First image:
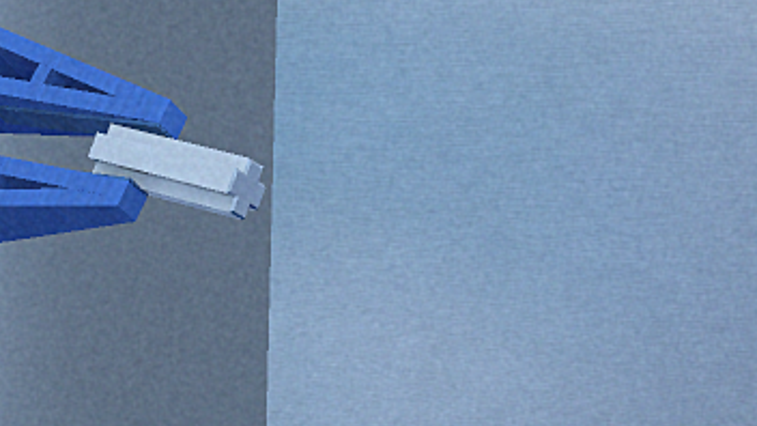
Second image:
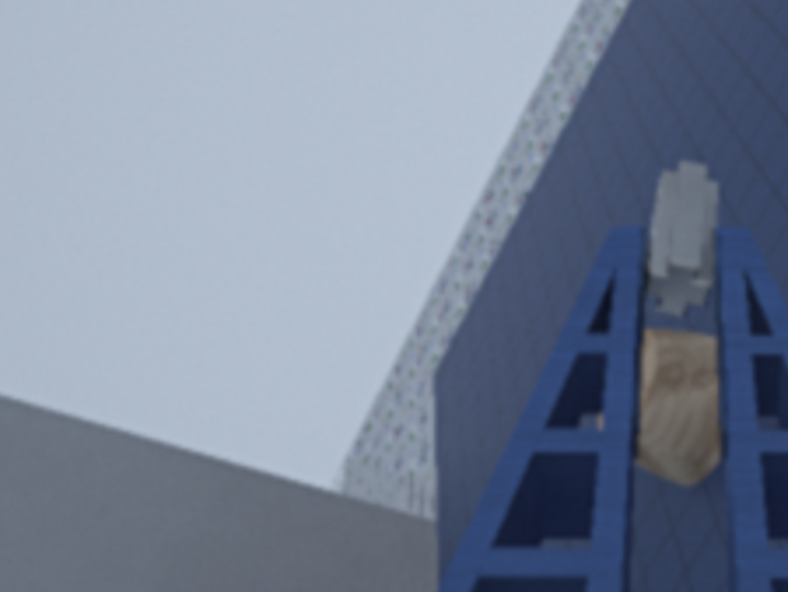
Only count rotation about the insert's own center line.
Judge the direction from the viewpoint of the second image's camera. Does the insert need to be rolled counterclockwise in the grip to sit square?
yes
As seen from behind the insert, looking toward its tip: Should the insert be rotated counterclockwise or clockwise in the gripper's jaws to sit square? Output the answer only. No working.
counterclockwise
